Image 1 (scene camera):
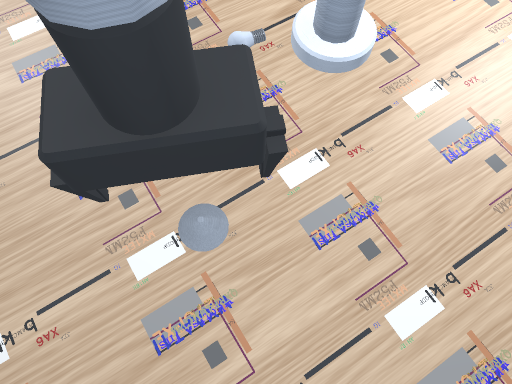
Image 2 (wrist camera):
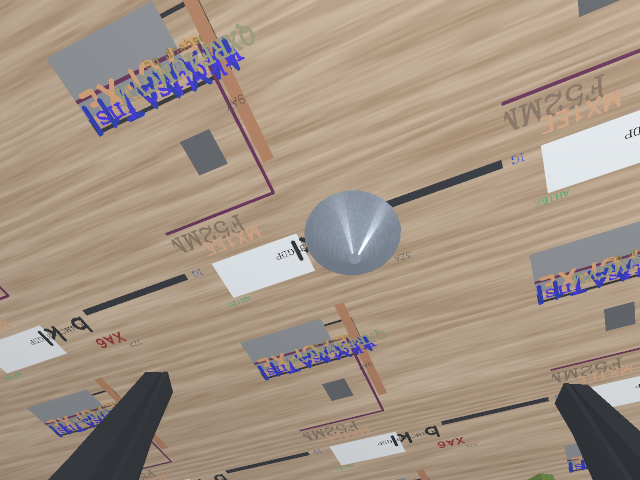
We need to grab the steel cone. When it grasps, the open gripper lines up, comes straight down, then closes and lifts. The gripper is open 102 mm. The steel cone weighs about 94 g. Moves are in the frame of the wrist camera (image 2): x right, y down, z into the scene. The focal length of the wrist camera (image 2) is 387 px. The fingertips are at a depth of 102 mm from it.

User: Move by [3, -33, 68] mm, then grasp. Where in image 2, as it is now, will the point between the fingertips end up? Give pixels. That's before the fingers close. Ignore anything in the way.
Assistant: [351, 253]

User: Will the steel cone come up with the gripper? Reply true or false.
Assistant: false
